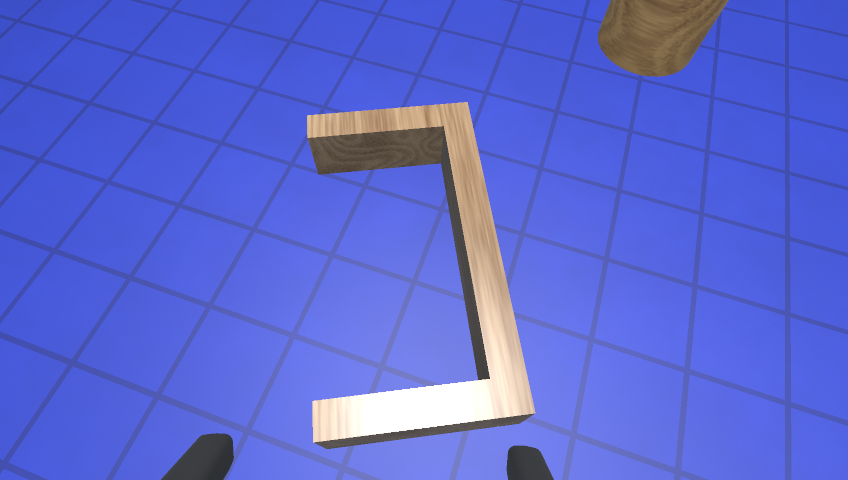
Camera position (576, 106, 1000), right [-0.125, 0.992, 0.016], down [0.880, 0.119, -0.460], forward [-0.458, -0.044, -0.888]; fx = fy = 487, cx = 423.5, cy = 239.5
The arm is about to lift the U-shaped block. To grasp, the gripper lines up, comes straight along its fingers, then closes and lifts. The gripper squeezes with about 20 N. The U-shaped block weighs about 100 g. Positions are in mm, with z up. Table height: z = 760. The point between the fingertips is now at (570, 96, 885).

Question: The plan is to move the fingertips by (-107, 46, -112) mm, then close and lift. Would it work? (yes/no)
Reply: yes

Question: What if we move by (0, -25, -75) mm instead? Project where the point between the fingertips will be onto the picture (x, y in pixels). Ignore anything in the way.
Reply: (316, 459)
